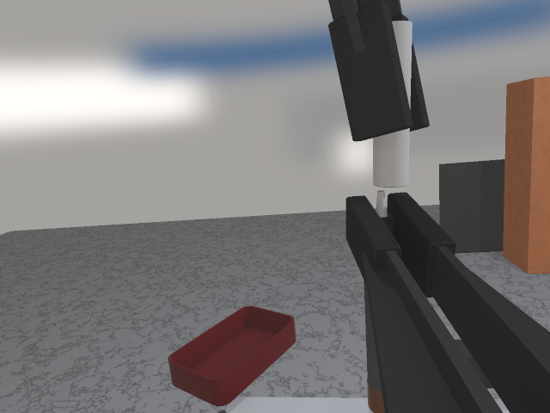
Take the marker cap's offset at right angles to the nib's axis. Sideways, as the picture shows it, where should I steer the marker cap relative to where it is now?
Further left
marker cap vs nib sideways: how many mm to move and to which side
3.3 mm, left
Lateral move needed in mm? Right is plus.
-3.3 mm
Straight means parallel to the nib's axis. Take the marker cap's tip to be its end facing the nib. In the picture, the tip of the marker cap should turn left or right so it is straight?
right
